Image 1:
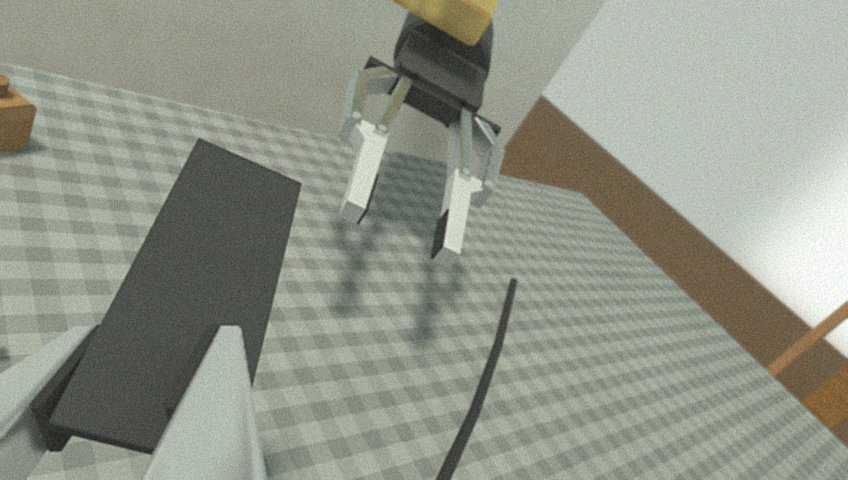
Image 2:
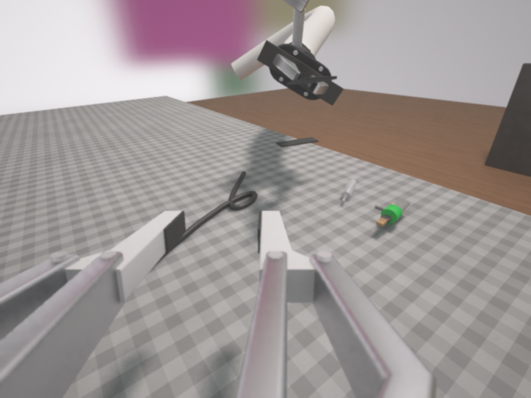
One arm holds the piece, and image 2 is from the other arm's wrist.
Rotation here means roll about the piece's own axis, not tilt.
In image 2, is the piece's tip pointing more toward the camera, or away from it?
Toward
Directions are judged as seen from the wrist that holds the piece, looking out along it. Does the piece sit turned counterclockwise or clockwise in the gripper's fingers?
Clockwise
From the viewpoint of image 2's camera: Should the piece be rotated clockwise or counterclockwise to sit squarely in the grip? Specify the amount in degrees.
31° clockwise
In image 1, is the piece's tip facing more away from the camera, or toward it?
Away
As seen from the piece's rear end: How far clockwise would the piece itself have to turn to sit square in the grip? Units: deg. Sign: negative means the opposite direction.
-31
